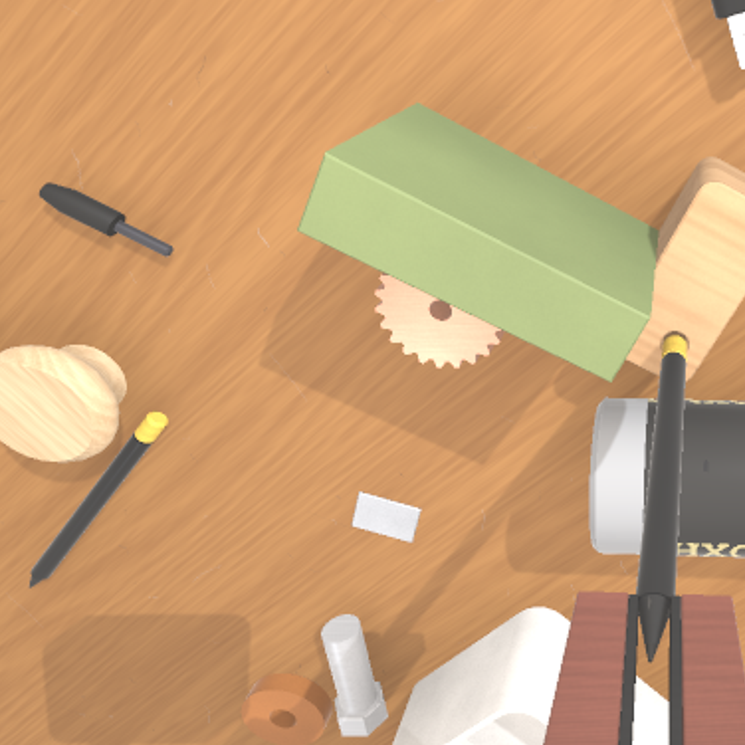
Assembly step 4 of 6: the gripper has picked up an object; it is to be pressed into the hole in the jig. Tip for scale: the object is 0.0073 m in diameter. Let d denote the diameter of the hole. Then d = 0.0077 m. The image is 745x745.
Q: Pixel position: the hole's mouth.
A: (674, 344)
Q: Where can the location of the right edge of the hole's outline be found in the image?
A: (687, 344)
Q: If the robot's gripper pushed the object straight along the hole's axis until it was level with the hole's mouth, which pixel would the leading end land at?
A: (675, 342)
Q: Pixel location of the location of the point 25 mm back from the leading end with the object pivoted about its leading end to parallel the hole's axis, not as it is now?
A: (674, 386)
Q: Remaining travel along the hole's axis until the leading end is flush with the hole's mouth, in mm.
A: 1.4 mm
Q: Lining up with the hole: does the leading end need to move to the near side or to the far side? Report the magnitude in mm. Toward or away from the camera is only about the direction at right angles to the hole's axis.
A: 0.6 mm to the far side
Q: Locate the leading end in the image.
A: (675, 344)
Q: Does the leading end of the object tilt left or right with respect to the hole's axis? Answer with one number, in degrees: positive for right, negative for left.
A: 1.4
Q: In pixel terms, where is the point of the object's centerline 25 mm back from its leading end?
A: (671, 385)
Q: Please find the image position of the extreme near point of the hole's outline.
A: (674, 333)
